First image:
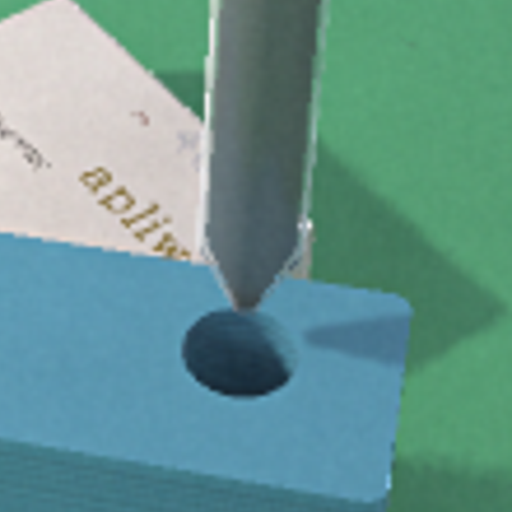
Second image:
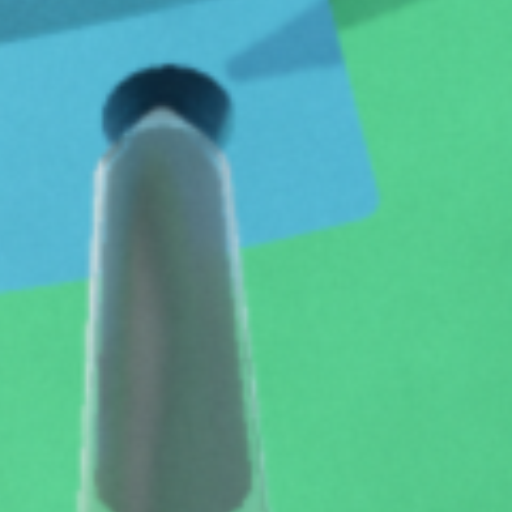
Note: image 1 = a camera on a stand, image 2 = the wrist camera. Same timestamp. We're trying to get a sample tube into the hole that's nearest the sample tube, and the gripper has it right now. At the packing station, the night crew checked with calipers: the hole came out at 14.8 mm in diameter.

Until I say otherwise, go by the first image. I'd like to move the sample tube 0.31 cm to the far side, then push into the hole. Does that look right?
Not yet. That move goes the wrong way. Move the sample tube 0.31 cm to the near side. Then guide it straight in.
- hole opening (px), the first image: (240,352)
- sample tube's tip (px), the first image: (245,305)
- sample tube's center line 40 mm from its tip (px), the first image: (264,72)
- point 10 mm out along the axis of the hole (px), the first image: (244,297)
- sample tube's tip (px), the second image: (161,121)
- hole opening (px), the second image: (168,120)
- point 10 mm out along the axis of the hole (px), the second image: (169,168)
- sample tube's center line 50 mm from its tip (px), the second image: (172,441)
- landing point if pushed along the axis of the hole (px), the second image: (161,98)
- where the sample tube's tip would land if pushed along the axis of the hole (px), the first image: (243,333)
